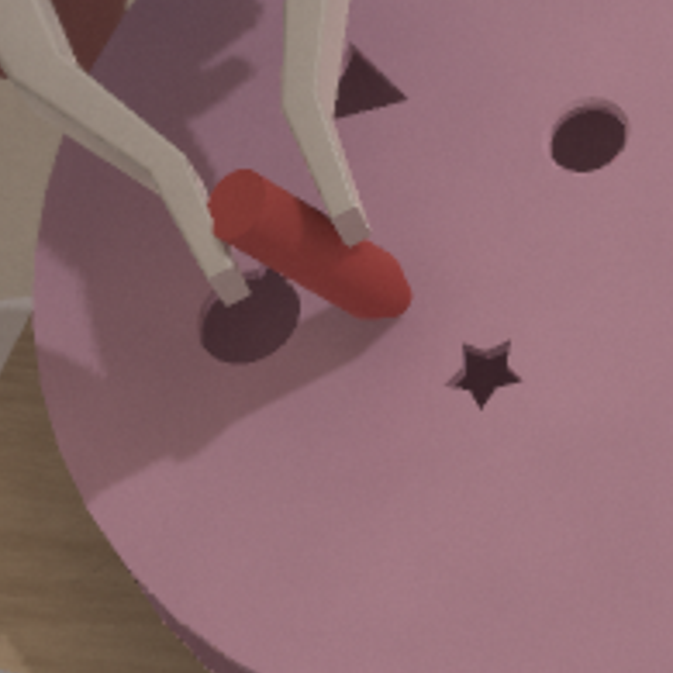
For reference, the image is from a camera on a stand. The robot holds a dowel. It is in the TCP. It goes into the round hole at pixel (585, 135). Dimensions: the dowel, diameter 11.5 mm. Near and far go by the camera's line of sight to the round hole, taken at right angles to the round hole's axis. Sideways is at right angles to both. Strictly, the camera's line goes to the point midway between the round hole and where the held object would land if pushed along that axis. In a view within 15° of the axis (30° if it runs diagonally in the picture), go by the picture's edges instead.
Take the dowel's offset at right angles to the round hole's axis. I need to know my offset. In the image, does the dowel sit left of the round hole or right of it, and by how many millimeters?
Left of it, 39.0 mm
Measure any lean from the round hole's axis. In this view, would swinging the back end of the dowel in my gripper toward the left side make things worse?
Yes
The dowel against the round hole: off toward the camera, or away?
toward the camera
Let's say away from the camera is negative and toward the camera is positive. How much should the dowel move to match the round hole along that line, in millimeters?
-14.8 mm
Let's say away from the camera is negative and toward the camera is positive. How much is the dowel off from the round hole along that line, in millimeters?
+14.8 mm
